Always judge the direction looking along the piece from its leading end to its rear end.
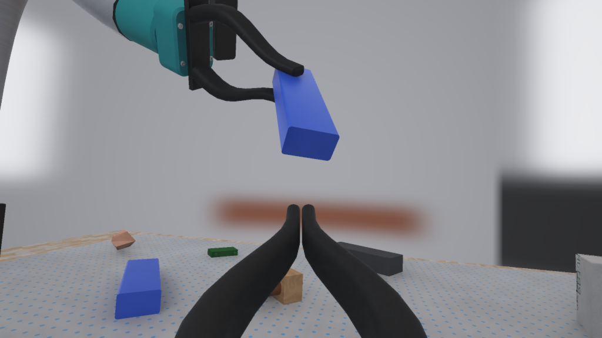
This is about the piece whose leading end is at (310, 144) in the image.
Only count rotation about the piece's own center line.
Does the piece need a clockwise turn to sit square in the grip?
No
